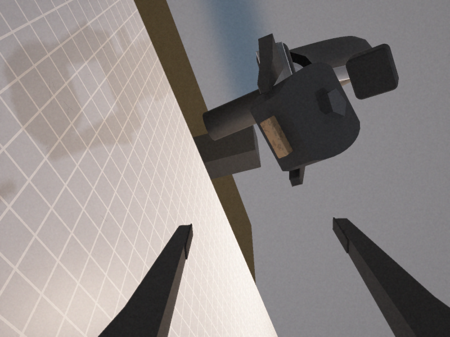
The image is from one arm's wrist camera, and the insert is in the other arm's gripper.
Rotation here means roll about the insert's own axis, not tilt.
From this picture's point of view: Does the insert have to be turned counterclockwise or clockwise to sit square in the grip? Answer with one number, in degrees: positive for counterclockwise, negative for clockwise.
-13
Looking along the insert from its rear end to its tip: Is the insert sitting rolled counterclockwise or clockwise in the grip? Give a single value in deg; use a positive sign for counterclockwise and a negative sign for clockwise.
-13
